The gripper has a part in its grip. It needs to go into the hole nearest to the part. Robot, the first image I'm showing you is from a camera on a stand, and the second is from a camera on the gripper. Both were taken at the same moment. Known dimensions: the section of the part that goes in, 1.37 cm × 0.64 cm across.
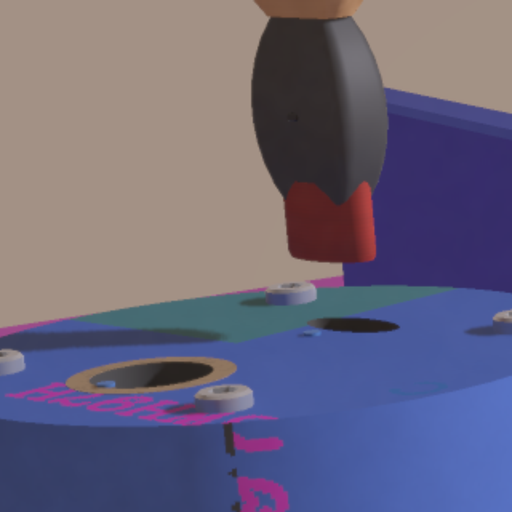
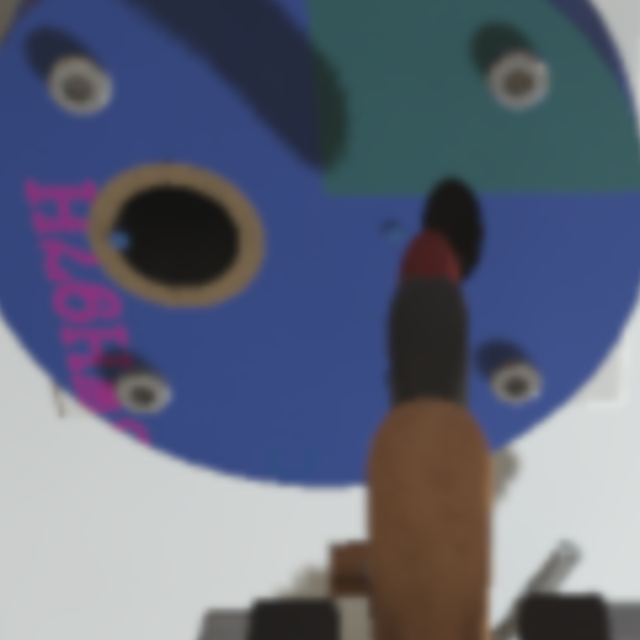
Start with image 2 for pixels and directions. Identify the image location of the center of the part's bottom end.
(428, 281)
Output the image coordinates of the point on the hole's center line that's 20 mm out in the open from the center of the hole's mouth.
(456, 341)
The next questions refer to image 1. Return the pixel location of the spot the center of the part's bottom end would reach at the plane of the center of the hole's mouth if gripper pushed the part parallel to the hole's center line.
(338, 329)
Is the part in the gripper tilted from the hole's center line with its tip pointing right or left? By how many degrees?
0 deg
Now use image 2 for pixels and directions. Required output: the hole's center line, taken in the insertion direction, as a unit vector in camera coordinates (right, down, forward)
[-0.07, -0.66, 0.75]
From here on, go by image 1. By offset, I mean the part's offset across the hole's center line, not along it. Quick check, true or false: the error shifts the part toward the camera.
True
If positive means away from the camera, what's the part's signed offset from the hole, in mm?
-2.2 mm
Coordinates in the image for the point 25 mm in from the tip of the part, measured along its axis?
(312, 40)
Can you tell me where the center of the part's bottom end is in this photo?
(332, 256)
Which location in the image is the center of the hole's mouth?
(352, 324)
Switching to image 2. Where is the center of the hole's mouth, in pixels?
(452, 232)
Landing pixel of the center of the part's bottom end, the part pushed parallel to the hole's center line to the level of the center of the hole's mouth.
(428, 237)
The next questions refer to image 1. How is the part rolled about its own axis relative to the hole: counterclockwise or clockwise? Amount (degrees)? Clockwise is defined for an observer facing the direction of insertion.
Clockwise, 1 deg
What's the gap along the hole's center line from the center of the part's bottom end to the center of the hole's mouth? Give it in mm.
8.6 mm
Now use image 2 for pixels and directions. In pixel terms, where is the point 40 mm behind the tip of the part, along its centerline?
(430, 547)
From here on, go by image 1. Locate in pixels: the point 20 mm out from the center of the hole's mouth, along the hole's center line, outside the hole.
(338, 154)
